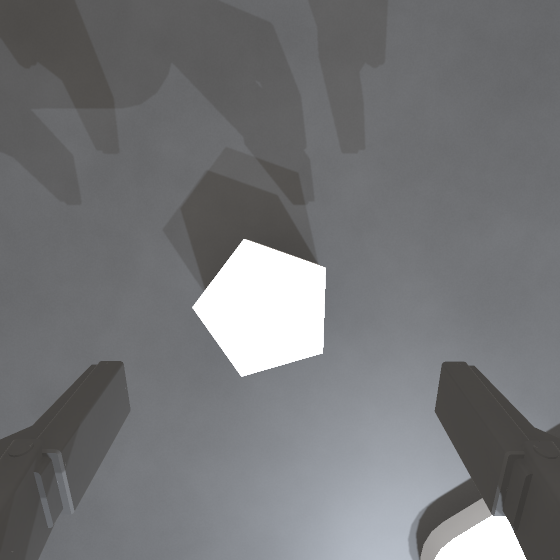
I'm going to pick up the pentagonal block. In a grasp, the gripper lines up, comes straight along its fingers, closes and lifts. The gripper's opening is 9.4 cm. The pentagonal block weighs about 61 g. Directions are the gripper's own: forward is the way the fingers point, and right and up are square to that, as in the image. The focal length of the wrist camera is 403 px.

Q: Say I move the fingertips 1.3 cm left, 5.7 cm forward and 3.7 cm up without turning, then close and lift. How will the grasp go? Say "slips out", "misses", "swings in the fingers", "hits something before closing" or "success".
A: slips out

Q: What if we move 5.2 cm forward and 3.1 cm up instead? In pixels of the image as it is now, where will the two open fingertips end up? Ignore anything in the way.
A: (164, 244) and (400, 244)

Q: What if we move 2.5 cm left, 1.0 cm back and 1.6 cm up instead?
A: (12, 355) and (363, 356)
